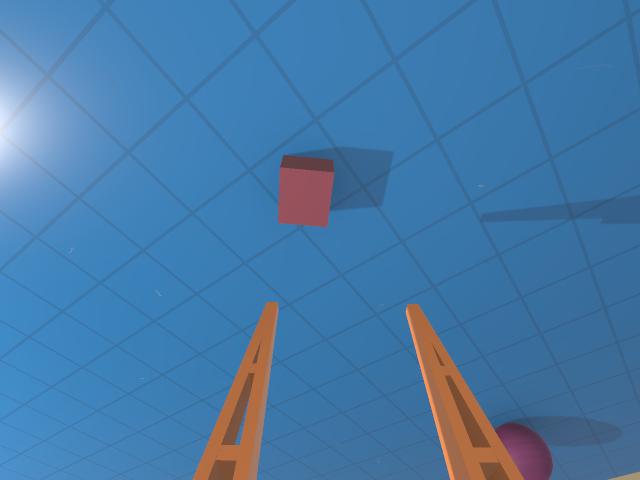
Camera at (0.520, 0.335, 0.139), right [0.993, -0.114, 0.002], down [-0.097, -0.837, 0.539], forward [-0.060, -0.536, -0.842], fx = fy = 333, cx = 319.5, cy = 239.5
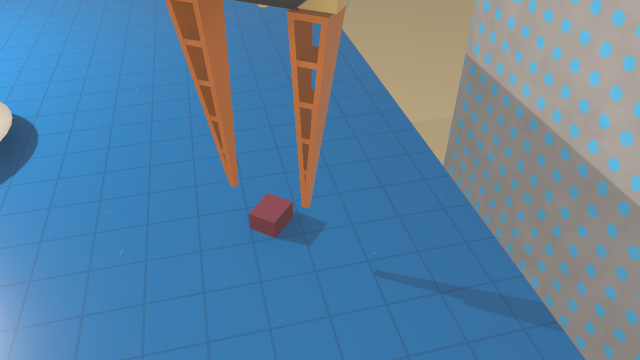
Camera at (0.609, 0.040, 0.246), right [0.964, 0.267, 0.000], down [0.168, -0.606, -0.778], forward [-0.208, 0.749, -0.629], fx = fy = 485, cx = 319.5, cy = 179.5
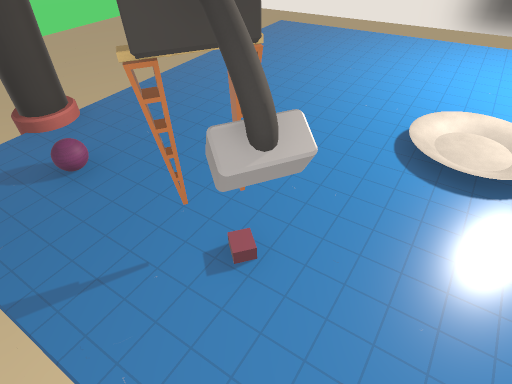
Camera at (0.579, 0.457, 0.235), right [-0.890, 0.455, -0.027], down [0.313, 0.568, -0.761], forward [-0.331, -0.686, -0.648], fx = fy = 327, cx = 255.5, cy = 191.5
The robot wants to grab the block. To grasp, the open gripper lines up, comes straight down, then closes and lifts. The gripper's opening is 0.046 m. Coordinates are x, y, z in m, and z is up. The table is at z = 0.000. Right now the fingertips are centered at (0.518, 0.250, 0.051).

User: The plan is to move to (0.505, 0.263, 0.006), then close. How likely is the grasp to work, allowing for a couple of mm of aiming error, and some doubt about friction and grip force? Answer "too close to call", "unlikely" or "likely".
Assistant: too close to call

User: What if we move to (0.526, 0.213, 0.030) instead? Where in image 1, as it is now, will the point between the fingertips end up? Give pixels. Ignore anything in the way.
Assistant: (361, 330)

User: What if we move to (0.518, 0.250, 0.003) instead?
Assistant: (336, 236)
